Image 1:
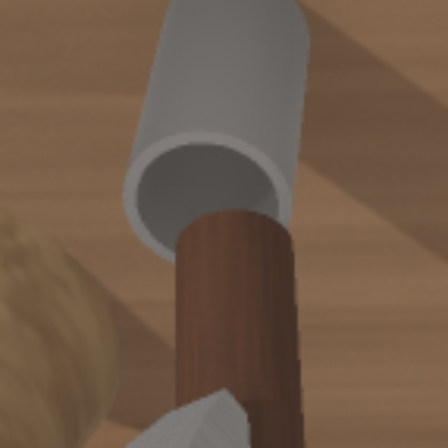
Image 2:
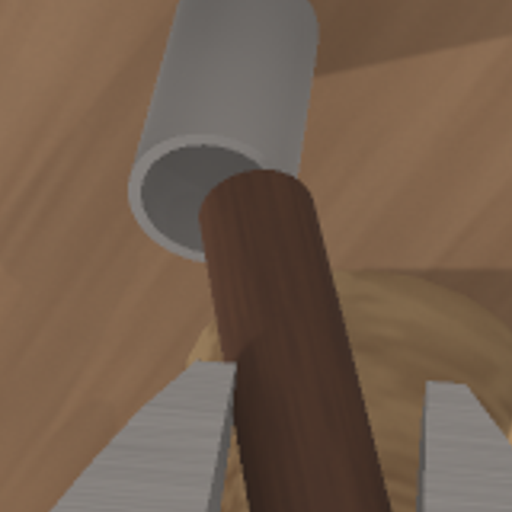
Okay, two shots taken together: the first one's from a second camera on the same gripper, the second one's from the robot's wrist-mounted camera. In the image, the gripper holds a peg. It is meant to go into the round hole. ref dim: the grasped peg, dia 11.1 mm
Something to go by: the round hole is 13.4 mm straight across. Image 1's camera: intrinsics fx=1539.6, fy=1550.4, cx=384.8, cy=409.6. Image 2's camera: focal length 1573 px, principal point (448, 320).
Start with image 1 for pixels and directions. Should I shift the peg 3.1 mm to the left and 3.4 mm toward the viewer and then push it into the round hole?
No. Swing the peg's tail end 8° to the left and 12° toward the viewer, pivoting on its tip. Then make that move, and guide it straight in.
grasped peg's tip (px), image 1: (234, 249)
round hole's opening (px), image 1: (207, 204)
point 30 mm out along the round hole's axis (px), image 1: (169, 425)
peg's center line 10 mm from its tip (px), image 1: (237, 334)
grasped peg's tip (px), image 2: (257, 214)
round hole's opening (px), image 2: (210, 201)
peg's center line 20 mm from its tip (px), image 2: (289, 365)
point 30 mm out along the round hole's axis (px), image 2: (162, 427)
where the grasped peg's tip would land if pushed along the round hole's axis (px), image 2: (258, 204)
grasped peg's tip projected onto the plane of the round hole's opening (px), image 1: (236, 239)
